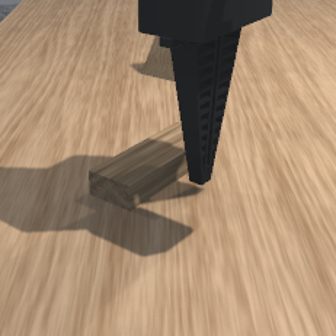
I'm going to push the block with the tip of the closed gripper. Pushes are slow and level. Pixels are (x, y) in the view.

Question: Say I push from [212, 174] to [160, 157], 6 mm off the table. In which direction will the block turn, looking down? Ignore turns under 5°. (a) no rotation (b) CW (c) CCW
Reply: c
